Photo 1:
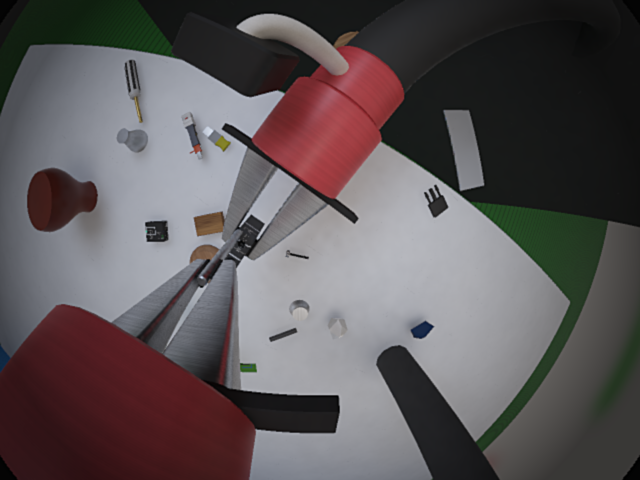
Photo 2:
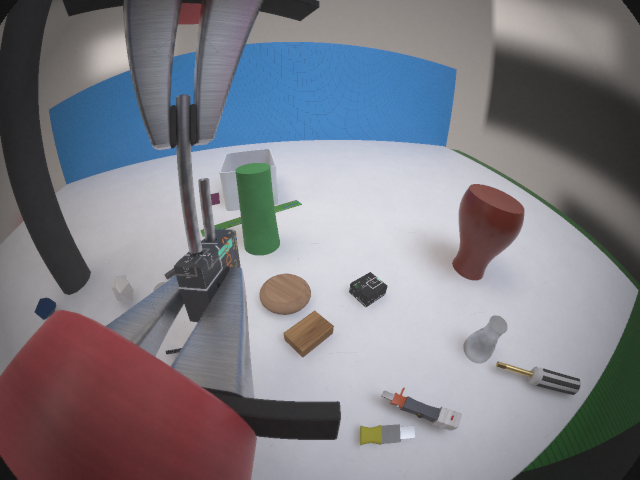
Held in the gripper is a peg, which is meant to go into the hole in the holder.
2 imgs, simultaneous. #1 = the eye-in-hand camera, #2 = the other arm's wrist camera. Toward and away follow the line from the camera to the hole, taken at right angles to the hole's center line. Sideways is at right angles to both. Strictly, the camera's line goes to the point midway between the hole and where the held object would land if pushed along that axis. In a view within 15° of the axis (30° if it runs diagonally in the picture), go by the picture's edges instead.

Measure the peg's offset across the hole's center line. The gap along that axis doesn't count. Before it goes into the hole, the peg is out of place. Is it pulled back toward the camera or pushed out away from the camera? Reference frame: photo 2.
Pulled back

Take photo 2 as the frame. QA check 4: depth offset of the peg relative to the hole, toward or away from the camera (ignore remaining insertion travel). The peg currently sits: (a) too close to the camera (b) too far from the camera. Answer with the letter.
a

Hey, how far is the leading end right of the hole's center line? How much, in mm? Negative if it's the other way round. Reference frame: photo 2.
+0.2

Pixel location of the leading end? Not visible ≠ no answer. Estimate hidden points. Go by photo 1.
[238, 233]

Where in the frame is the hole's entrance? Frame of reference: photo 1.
[241, 244]

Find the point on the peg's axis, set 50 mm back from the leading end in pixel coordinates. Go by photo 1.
[213, 266]

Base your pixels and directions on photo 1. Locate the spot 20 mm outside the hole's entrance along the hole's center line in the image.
[233, 256]

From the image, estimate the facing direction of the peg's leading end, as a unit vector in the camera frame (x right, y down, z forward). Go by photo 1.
[0.00, -0.40, 0.92]

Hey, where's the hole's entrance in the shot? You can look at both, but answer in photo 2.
[196, 253]

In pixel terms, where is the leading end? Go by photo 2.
[196, 252]

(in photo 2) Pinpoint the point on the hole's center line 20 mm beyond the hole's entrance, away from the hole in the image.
[189, 213]

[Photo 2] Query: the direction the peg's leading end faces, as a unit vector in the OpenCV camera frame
[0.00, 0.94, 0.35]

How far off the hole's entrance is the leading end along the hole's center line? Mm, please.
5.1 mm

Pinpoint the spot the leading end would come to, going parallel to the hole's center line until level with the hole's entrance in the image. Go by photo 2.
[198, 262]

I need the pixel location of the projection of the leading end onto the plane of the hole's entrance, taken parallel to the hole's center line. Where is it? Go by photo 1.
[240, 230]

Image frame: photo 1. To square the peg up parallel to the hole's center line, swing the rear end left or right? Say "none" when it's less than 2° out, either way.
none
